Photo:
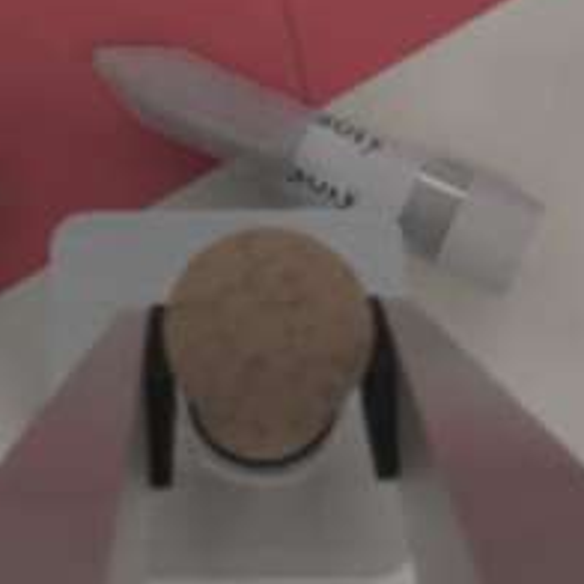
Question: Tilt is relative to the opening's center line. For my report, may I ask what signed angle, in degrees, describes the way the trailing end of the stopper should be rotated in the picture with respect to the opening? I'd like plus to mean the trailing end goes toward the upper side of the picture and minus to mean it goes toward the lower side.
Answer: +2.2°
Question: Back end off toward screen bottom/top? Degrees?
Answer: Toward screen bottom, 2.2°
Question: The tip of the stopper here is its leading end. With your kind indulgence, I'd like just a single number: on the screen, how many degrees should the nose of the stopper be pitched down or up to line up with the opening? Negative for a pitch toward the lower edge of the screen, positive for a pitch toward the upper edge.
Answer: -2.2°
